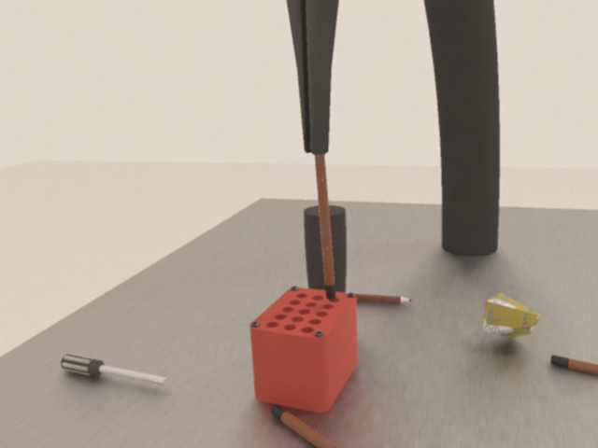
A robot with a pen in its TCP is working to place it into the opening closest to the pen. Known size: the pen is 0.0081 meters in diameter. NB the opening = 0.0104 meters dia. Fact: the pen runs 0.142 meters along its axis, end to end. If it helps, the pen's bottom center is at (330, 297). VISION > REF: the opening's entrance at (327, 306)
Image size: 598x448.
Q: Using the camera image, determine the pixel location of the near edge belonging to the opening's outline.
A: (328, 309)
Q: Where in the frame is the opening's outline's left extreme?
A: (321, 306)
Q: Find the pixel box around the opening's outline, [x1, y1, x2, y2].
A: [321, 304, 334, 309]
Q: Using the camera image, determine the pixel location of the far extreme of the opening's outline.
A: (327, 304)
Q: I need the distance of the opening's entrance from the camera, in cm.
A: 48.1 cm
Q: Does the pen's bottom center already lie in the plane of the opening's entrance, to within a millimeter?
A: No
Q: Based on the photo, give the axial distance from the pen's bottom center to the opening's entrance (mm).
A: 7.8 mm
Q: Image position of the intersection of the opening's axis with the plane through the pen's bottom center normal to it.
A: (327, 298)
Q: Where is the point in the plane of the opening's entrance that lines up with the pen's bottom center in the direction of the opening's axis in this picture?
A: (331, 306)
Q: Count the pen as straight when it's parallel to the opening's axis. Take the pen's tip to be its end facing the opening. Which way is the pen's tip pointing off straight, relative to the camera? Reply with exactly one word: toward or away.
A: away
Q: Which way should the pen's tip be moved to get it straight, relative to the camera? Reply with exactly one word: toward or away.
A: toward
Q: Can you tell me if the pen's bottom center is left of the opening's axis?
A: No
